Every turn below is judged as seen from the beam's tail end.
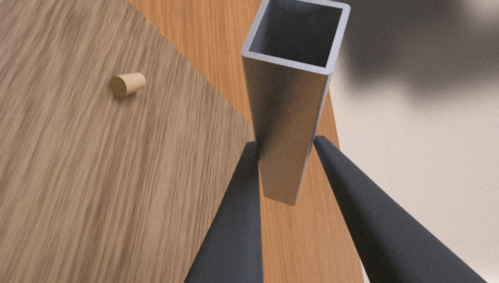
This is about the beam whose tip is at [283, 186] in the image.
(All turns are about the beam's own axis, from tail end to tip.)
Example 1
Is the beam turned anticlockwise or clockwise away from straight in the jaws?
Clockwise
